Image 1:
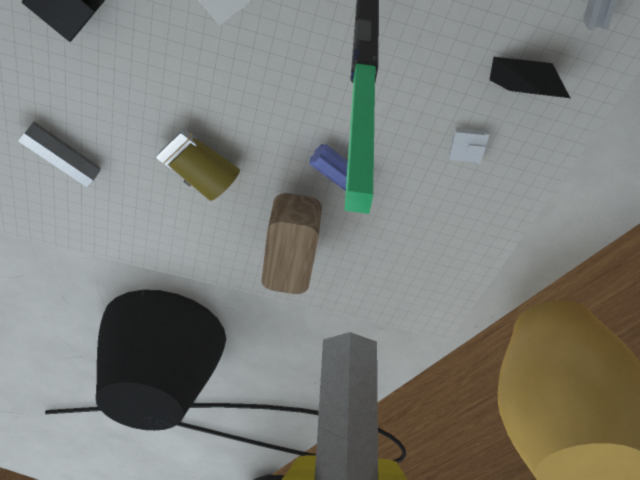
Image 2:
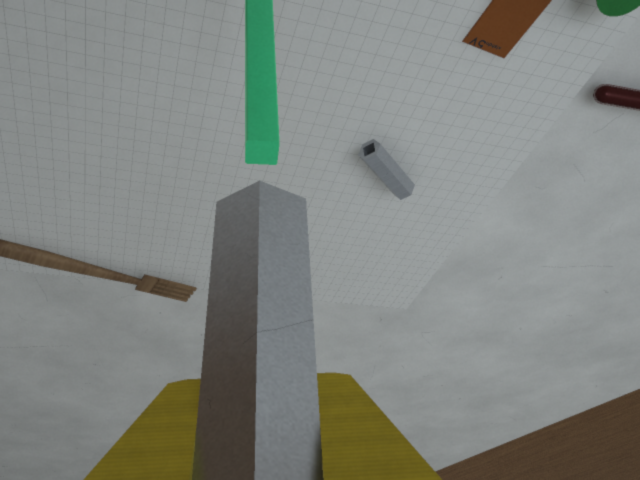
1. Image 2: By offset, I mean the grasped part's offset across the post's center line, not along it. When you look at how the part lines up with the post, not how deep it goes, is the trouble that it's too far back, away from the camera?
No
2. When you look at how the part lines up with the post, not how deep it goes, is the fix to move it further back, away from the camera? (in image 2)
Yes
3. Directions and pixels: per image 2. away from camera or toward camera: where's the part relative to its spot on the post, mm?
toward camera, 18 mm
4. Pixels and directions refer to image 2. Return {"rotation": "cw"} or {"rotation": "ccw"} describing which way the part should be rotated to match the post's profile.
{"rotation": "cw"}
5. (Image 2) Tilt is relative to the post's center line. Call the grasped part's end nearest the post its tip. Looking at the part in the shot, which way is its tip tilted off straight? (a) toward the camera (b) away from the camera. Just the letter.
b
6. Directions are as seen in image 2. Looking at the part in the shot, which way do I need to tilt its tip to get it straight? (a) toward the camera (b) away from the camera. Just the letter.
a
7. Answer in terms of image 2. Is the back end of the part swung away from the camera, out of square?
No
